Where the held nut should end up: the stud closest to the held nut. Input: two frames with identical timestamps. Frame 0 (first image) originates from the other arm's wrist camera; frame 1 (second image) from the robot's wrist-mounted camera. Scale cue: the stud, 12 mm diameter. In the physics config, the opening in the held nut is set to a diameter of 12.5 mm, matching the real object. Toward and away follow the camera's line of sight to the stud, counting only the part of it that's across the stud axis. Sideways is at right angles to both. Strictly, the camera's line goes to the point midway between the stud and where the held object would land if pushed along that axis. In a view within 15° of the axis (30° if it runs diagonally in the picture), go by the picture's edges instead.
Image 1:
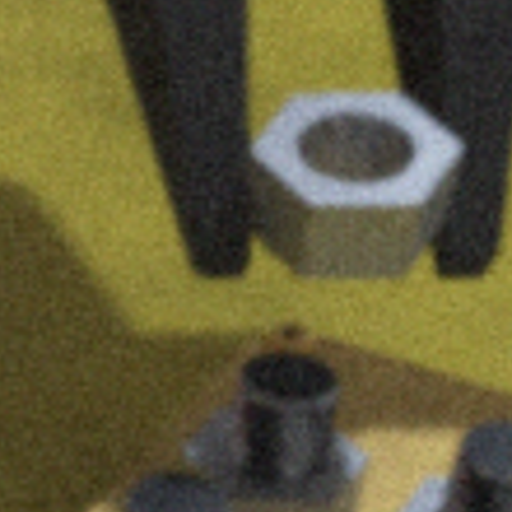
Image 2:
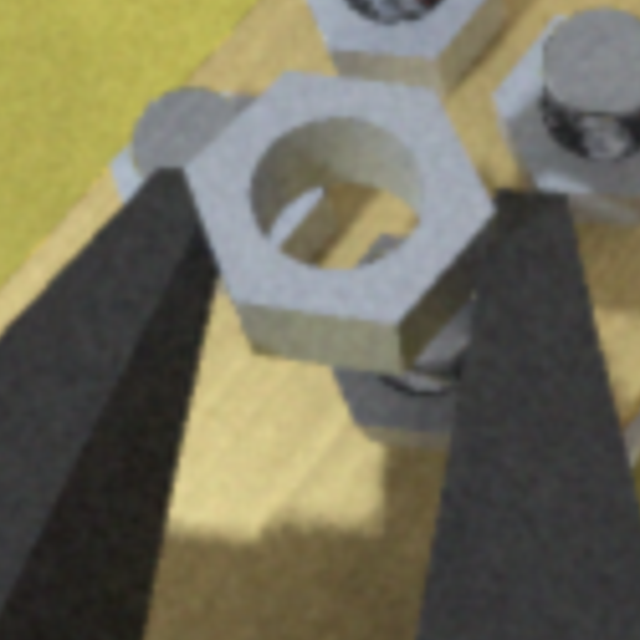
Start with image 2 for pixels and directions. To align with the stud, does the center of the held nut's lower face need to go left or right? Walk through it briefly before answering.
Leading end at (348, 253), stud at (412, 304)
Gap along the axis ≈ 19.2 mm
Pushed straight on, it lands at (381, 316)
Its miss has a component of 32.9 px left
Scale that way ≈ 11.37 px/mm
Offset = 32.9 / 11.37 = 2.9 mm
=> Right
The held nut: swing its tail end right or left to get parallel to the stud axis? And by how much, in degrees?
8 degrees left
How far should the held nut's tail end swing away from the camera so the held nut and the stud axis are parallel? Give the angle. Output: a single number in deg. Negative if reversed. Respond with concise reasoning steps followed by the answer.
Leading end at (348, 253)
10 mm back along its center line: (337, 192)
If it were straight, that would be at (326, 212)
The difference has a component of 14.4 px farther from the camera
At about 13.19 px/mm, that's 14.4 / 13.19 = 1.1 mm
Its tail end leans asin(1.1 / 10) = 6° that way, so its leading end points closer to the camera
=> -6
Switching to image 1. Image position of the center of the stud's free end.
(290, 376)
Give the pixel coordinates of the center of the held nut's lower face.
(341, 223)
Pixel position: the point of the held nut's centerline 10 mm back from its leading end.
(355, 149)
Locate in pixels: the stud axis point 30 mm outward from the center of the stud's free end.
(337, 139)
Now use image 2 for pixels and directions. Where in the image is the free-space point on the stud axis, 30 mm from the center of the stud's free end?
(363, 195)
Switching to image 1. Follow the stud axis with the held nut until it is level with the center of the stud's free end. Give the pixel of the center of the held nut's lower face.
(311, 370)
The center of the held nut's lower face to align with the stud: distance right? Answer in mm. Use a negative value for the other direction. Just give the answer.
-2.2
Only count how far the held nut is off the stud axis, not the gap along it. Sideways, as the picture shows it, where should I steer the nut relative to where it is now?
Further left
